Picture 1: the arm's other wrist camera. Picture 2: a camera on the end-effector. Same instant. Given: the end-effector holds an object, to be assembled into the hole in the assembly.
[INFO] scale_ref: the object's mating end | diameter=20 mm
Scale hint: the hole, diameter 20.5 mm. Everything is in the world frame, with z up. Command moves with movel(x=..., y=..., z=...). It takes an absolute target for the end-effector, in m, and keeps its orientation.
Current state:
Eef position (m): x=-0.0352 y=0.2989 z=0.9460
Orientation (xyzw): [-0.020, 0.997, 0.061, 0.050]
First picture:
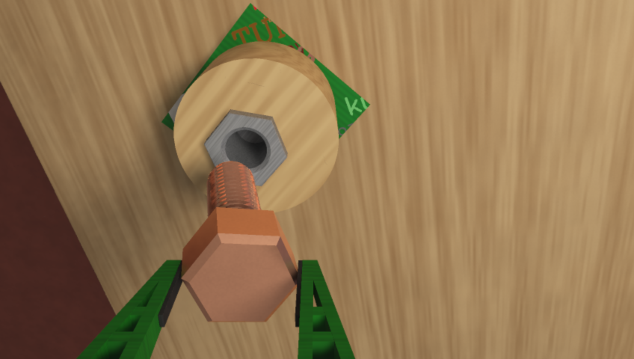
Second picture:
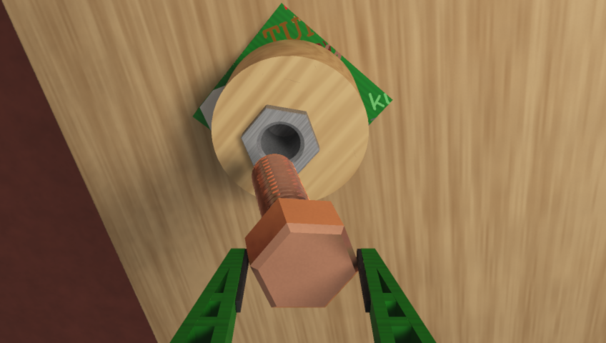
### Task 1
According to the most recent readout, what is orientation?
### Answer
[-0.020, 0.997, 0.061, 0.050]
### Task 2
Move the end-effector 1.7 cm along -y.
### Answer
movel(x=-0.0352, y=0.2819, z=0.9460)
